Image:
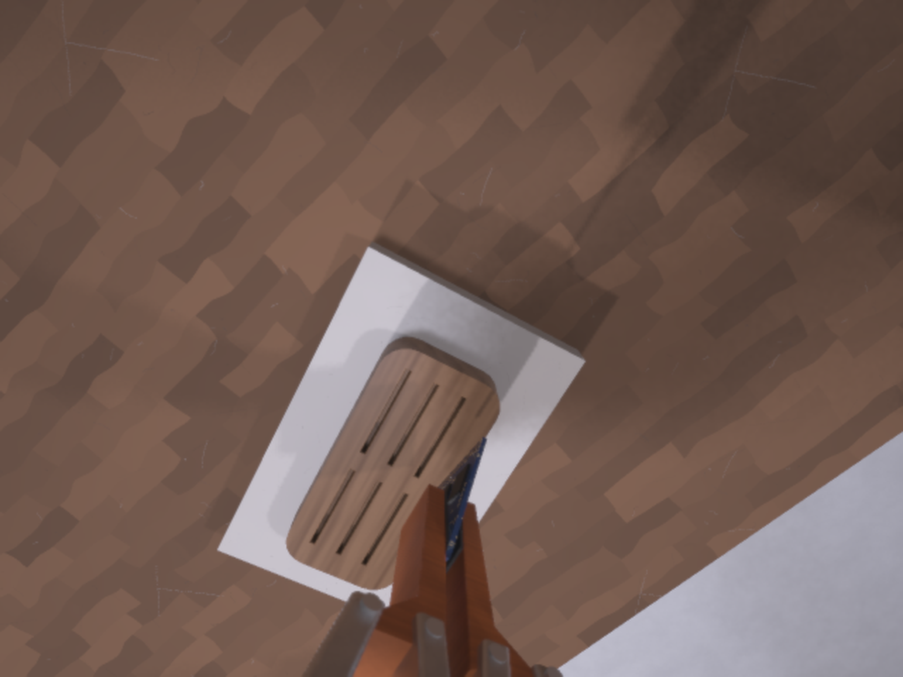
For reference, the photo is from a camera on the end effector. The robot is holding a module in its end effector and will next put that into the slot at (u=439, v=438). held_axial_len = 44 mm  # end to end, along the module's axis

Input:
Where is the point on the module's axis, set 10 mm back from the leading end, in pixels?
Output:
(452, 488)
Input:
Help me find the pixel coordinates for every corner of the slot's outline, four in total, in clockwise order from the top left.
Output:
(461, 396), (466, 398), (418, 478), (414, 476)
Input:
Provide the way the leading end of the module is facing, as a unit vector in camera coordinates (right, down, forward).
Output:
[0.28, -0.60, 0.75]
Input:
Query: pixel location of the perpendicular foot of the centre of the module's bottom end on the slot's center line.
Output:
(439, 468)
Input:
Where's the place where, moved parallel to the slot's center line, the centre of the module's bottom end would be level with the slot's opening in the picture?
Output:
(457, 435)
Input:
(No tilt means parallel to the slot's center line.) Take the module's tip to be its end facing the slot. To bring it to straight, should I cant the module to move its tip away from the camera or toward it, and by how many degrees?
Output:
Tip away from the camera, 20°
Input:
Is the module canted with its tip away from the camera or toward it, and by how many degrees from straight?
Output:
Tip toward the camera, 20°
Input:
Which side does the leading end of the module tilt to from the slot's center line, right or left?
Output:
Right
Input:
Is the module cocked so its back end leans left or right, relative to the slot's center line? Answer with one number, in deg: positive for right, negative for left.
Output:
-18
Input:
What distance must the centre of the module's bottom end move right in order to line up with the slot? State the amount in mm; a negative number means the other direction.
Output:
-7.1
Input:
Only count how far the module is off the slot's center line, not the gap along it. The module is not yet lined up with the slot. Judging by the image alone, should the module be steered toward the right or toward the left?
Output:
Toward the left
